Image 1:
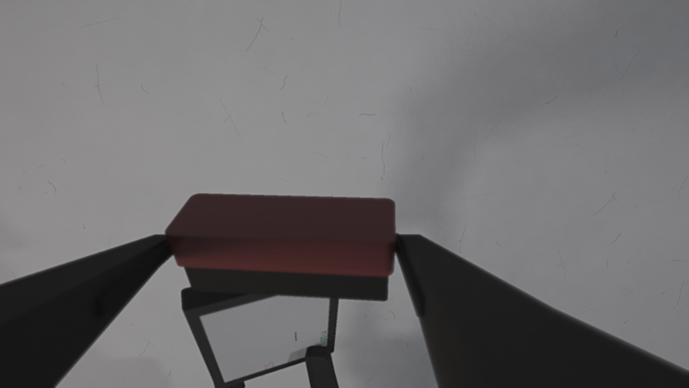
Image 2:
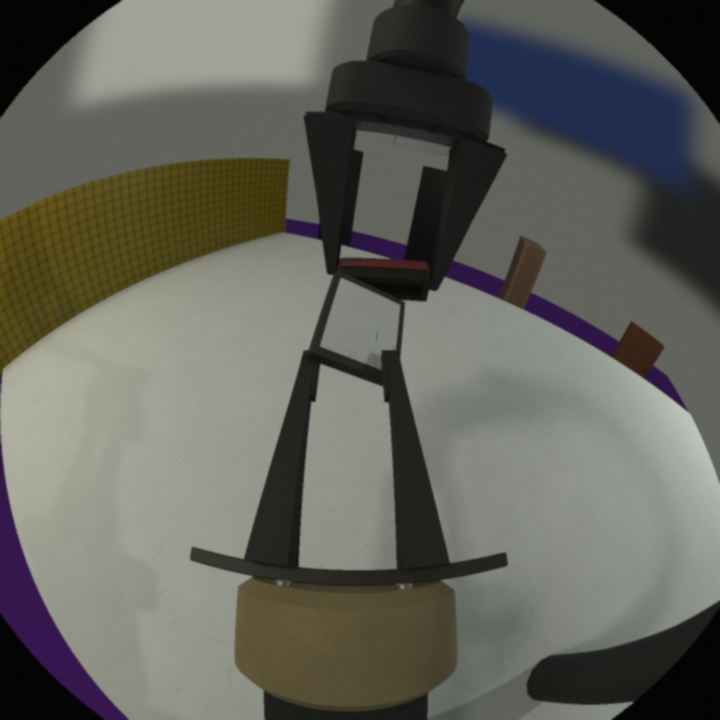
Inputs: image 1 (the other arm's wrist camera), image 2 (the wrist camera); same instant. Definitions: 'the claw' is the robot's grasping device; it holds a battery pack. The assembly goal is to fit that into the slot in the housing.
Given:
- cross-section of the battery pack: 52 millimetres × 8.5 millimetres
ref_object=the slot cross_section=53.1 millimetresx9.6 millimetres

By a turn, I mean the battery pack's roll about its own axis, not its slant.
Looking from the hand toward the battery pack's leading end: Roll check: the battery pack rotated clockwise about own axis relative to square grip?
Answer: yes

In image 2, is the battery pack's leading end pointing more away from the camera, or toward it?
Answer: away

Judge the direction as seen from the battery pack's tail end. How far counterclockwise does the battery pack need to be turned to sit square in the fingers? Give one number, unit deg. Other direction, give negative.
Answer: 25
